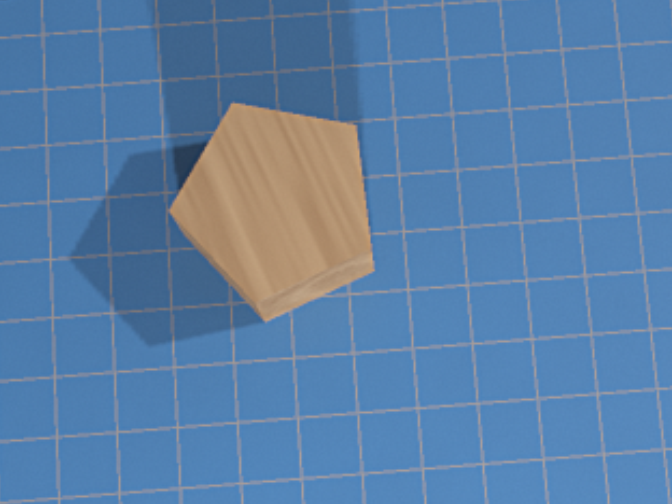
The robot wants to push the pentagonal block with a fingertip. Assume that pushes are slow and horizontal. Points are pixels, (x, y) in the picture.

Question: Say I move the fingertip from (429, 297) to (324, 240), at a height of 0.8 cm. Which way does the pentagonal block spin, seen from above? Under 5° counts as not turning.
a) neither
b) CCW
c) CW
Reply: a
